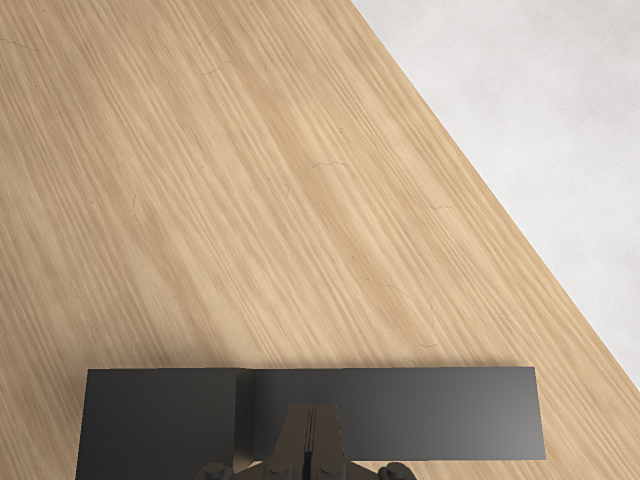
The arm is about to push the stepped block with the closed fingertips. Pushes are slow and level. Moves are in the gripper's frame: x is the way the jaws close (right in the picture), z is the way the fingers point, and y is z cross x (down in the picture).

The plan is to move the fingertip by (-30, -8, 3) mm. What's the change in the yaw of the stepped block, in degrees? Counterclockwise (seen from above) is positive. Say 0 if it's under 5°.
0

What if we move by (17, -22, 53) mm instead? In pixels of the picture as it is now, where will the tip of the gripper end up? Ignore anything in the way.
(356, 325)

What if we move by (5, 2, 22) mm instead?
(330, 410)

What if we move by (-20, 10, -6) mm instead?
(250, 470)
